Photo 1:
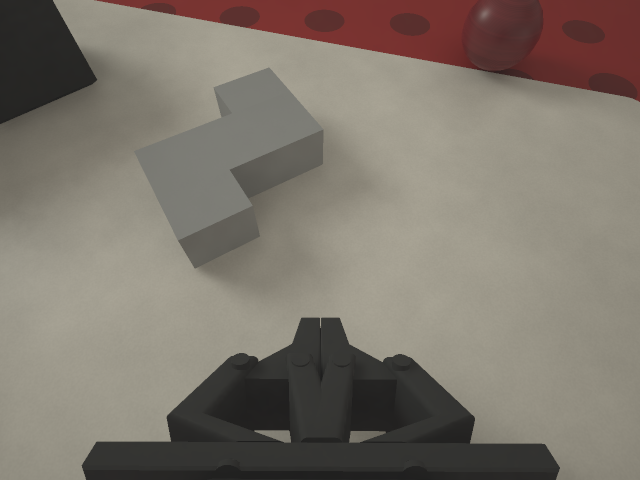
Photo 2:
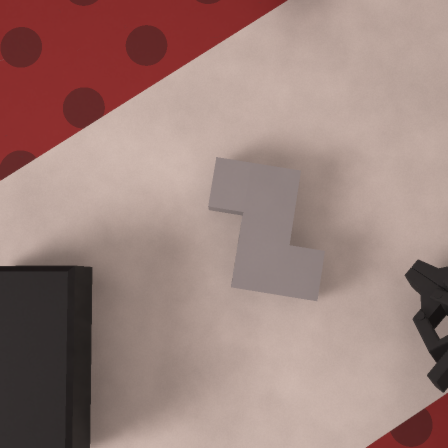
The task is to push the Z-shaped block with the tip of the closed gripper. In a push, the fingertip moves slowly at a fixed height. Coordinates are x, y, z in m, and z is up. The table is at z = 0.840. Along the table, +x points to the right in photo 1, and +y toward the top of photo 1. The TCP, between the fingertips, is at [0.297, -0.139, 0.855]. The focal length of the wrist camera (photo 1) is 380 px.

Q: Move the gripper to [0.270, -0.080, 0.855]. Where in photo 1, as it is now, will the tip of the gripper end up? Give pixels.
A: [252, 192]

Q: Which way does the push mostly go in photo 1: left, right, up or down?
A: up

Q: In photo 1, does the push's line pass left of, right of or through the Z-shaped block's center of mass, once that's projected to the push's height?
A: Through it

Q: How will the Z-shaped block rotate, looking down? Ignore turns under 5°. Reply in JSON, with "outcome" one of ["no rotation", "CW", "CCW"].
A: {"outcome": "no rotation"}

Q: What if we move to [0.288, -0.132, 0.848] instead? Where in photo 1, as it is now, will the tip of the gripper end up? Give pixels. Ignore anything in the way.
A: [294, 324]
